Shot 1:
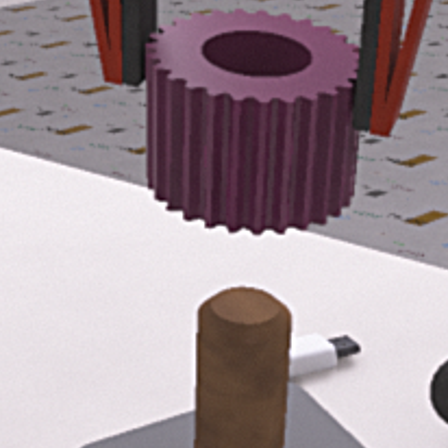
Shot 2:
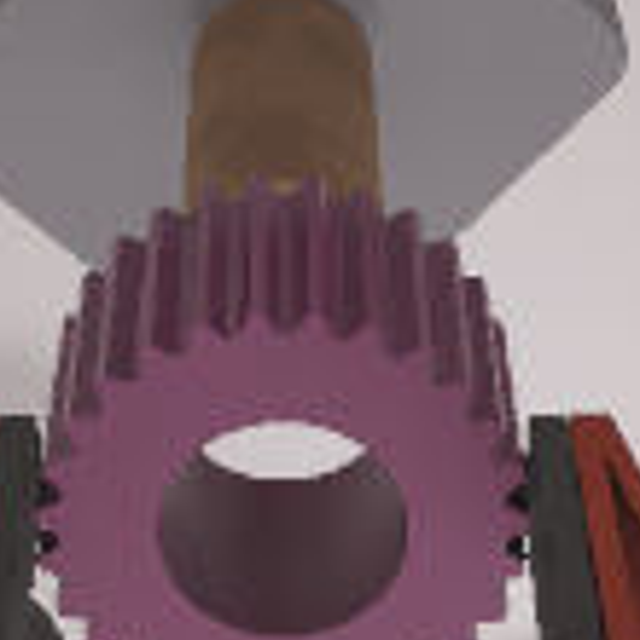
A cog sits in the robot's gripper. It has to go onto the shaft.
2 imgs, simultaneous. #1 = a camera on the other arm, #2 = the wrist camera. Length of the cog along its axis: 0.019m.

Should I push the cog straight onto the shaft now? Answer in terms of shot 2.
Yes. It's lined up and straight, so push it straight on.
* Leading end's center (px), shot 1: [251, 182]
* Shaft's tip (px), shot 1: [245, 304]
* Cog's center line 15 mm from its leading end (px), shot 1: [255, 79]
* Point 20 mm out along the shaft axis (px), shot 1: [251, 180]
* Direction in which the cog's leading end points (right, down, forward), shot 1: [-0.12, 0.76, 0.63]
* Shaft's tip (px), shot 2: [282, 246]
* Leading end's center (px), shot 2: [283, 380]
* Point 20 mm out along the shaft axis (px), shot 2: [283, 385]
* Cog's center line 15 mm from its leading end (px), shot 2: [283, 501]
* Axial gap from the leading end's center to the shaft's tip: 20 mm
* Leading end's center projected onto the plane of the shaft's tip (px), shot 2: [282, 244]
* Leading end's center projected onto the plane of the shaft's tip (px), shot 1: [245, 305]
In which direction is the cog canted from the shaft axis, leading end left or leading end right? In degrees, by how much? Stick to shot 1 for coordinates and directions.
0 degrees
